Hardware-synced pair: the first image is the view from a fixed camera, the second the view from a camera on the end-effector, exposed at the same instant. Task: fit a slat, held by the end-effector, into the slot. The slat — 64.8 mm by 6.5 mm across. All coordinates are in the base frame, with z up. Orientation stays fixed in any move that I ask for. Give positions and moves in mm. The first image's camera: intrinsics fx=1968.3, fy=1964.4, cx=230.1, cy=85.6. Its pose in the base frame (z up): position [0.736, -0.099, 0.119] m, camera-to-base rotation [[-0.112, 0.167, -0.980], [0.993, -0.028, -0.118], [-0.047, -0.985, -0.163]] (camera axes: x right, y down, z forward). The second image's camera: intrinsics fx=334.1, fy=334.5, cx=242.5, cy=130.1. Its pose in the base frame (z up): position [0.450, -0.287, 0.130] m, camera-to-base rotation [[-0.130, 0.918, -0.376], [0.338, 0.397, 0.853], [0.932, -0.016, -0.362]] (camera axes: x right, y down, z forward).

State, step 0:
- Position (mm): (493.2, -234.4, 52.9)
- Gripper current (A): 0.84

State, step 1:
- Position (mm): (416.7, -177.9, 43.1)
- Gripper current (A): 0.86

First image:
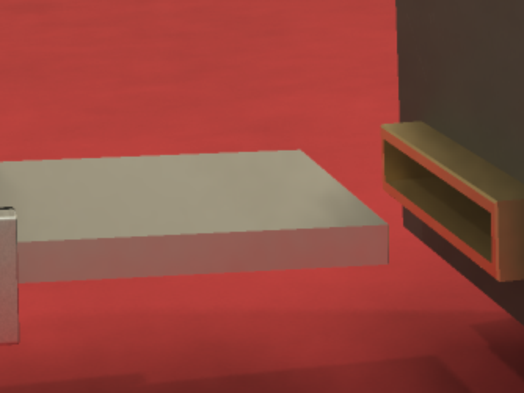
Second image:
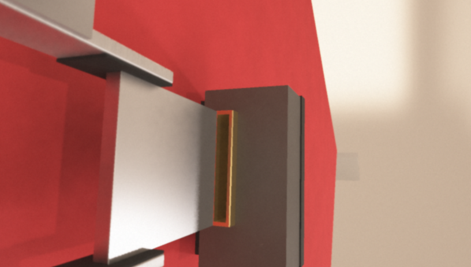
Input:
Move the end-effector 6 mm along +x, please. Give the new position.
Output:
(422.7, -177.9, 43.1)
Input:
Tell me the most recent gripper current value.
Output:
0.86 A
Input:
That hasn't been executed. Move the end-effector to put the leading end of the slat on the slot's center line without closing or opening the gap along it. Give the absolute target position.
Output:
(416.6, -177.9, 42.8)
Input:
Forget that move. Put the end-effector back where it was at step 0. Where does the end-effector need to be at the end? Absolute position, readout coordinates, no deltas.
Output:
(493.2, -234.4, 52.9)
